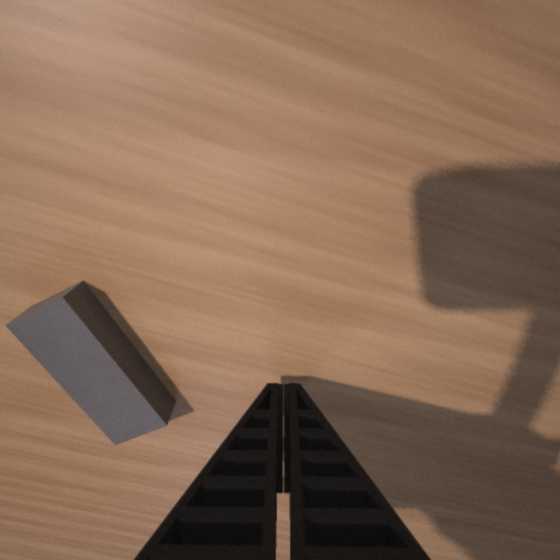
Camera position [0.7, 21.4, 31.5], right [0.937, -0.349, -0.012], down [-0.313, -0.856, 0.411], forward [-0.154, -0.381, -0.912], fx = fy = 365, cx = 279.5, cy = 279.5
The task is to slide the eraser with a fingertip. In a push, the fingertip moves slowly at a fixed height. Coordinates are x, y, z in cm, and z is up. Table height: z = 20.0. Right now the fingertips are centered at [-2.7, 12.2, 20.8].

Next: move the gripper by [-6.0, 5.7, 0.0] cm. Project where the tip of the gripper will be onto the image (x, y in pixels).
[63, 324]

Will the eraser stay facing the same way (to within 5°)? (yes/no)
no
